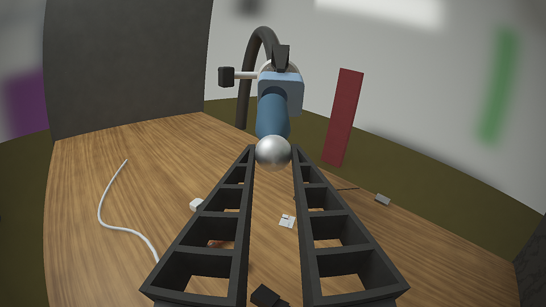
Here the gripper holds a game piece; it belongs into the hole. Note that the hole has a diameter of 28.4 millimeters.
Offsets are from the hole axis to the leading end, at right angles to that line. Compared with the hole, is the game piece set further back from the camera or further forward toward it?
Further forward

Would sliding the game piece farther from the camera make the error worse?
No

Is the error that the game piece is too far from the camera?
No

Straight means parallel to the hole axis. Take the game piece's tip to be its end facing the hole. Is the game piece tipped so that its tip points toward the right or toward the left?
Its tip points toward the left.
